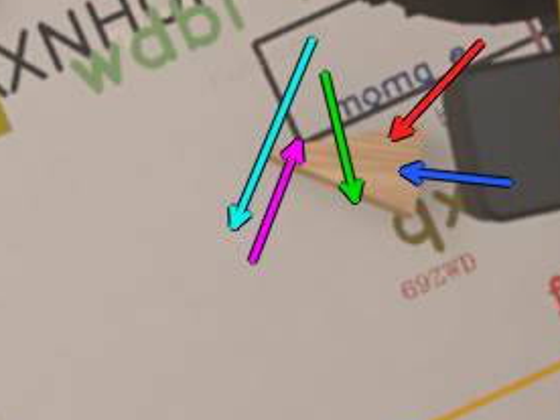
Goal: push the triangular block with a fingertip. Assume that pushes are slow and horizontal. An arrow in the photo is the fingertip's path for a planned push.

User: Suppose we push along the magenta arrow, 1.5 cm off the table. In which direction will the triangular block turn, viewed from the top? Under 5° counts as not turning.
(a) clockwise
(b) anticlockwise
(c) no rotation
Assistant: a
